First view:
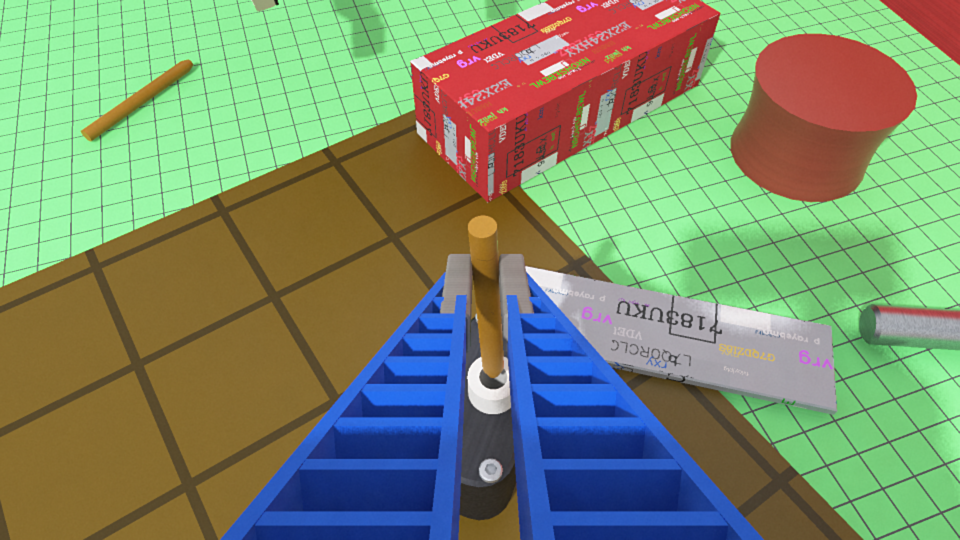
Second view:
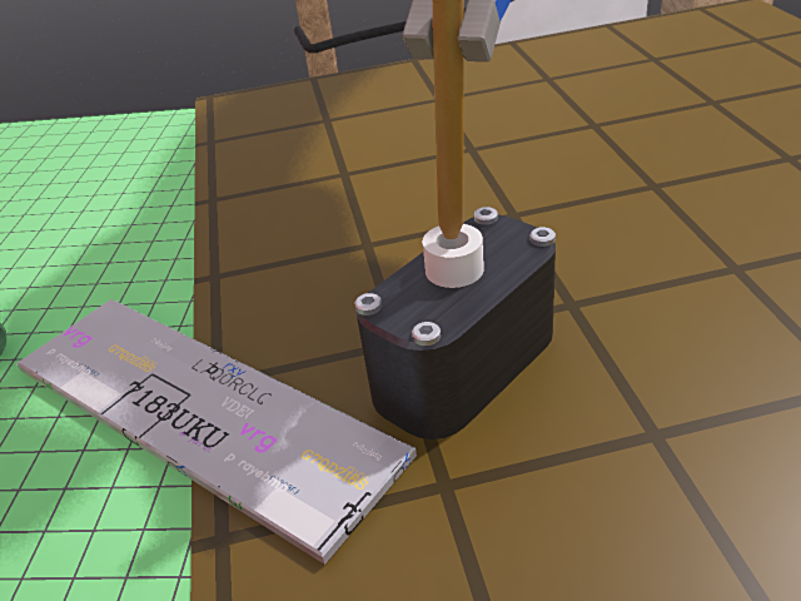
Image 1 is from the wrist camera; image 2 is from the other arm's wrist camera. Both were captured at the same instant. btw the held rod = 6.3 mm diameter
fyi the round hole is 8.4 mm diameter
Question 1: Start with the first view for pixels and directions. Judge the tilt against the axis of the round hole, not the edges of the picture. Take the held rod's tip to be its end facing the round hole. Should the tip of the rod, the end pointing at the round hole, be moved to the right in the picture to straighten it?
No
